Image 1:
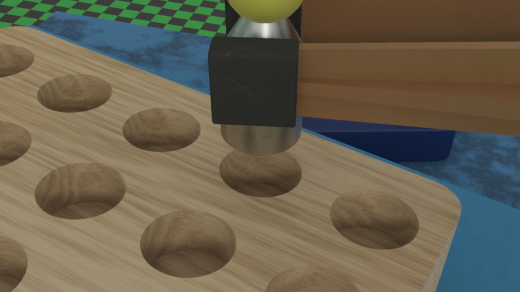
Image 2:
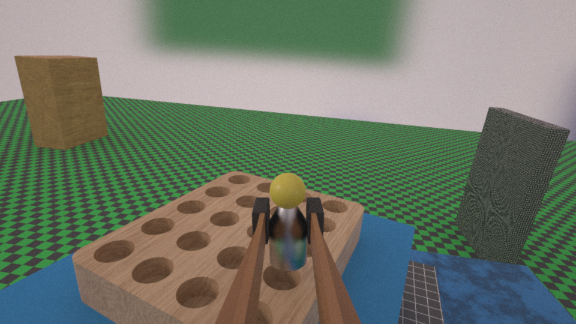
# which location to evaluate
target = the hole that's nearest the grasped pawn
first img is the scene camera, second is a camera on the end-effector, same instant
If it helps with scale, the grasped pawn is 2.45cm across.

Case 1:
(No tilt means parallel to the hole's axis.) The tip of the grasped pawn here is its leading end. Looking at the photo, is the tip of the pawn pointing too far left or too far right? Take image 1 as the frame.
It's pointing too far right.
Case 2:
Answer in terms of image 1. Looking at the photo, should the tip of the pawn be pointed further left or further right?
It should be pointed further left.
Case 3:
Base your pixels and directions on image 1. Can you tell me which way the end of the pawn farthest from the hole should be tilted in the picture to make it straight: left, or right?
Right
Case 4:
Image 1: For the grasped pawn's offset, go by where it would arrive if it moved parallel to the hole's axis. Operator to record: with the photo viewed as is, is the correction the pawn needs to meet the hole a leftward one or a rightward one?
Rightward
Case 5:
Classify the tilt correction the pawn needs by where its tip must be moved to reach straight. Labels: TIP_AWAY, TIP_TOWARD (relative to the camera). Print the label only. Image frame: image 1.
TIP_TOWARD
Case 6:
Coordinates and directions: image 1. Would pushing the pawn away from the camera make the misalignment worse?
Yes
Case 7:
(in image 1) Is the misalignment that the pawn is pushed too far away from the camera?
Yes
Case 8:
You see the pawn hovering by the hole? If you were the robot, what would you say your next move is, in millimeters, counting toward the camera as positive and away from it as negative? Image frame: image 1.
+3.3 mm
